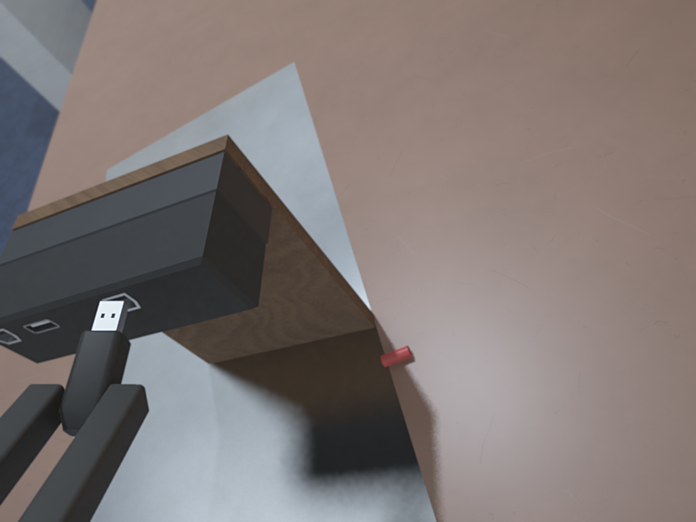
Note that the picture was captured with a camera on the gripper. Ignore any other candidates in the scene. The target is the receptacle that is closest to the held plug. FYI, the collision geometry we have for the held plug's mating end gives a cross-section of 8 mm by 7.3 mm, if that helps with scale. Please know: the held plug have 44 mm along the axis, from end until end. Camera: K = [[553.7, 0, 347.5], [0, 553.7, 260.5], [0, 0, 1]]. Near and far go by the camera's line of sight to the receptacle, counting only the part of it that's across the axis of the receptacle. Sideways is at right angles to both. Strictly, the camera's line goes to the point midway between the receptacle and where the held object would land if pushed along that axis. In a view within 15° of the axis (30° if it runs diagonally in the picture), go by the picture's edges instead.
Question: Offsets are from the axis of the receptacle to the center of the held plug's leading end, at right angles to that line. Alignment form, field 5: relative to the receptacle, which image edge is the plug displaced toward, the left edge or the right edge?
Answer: Left edge
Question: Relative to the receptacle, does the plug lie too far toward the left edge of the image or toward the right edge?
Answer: It lies too far toward the left edge.
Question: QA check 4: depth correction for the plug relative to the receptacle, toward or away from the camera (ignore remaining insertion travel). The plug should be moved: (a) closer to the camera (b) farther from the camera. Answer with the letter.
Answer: b
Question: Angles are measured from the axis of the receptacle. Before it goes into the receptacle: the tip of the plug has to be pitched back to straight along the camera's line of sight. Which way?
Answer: Away from the lens
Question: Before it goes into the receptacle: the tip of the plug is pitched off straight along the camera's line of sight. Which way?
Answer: Toward the lens
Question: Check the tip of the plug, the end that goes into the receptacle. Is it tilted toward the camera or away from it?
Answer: Toward the camera
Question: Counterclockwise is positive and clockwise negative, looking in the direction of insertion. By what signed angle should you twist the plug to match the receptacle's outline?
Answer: +24.0°
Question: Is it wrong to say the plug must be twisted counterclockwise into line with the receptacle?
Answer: No
